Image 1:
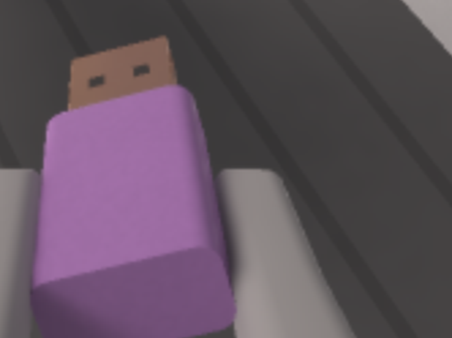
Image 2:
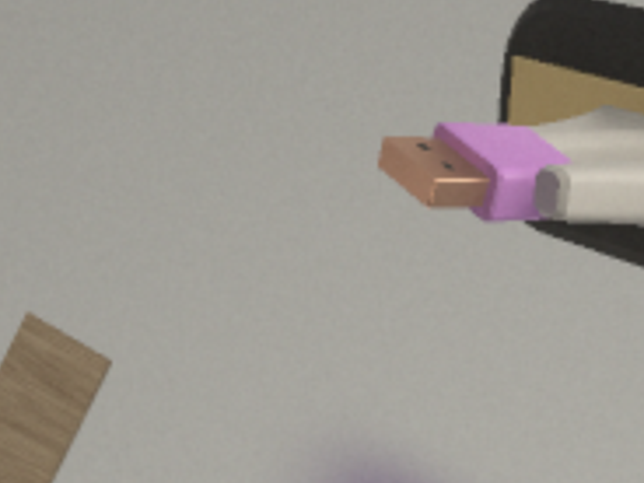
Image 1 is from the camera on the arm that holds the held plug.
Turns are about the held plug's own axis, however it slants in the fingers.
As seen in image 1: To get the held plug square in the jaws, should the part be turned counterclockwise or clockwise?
Clockwise
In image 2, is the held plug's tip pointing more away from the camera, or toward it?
Toward
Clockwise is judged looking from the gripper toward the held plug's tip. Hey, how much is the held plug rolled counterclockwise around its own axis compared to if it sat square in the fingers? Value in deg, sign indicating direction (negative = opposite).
+16
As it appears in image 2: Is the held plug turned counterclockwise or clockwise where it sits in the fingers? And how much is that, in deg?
Clockwise, 16 degrees
